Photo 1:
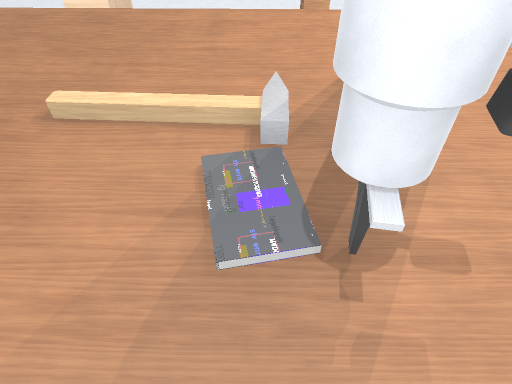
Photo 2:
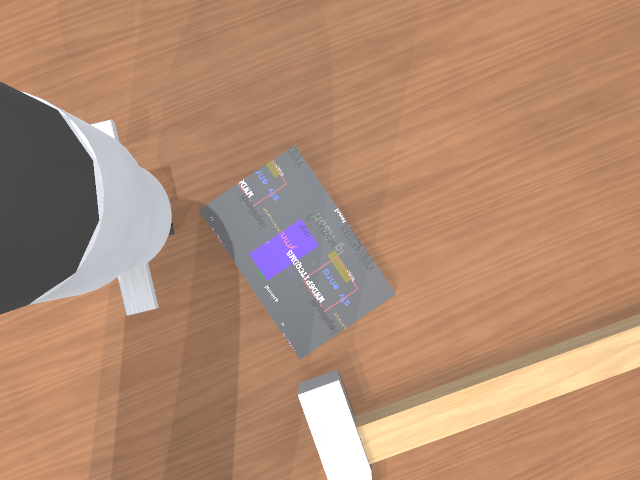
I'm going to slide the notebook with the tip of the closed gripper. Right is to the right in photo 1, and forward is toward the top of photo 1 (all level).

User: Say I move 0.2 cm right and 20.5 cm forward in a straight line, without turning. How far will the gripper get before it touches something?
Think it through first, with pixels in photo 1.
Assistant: Path of the gripper's tip: [351, 247] to [321, 110]
Height above the table: 0.6 cm to 0.6 cm
Nothing is in the way.
Answer: All the way
